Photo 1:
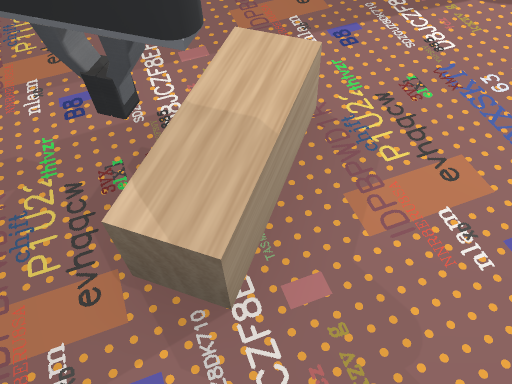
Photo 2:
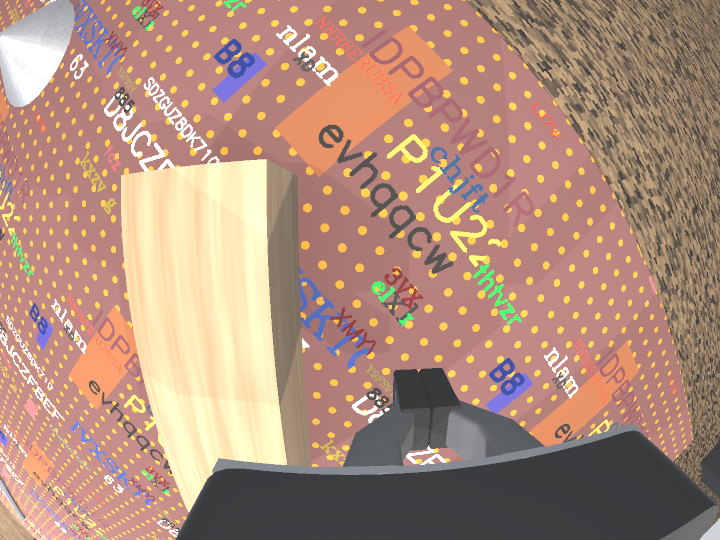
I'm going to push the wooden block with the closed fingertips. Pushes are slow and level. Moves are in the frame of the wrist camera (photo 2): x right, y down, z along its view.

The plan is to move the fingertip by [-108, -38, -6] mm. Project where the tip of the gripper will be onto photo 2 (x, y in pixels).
[150, 290]

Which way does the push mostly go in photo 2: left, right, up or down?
left

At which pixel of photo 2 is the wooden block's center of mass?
[228, 359]

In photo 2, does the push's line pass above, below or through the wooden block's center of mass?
Above it

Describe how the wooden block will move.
It slides, and turns counterclockwise by about 40° (seen from above).
